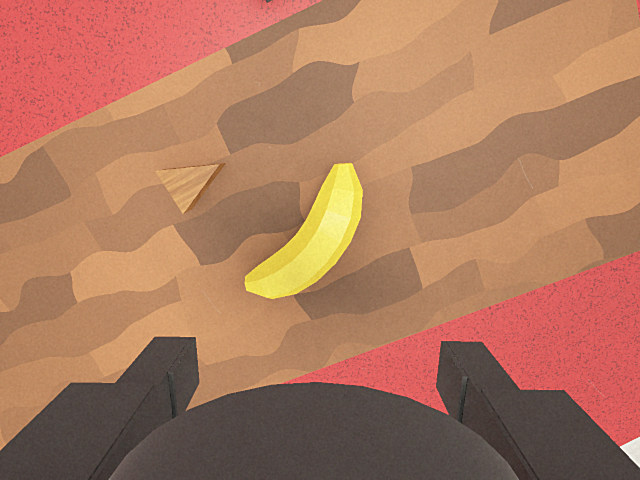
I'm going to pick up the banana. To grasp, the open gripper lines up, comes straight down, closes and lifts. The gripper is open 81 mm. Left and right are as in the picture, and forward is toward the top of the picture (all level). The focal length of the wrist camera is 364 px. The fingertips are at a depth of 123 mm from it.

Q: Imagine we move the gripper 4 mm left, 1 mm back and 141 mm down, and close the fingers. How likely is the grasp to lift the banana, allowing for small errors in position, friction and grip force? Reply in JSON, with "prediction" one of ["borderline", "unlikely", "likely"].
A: {"prediction": "borderline"}
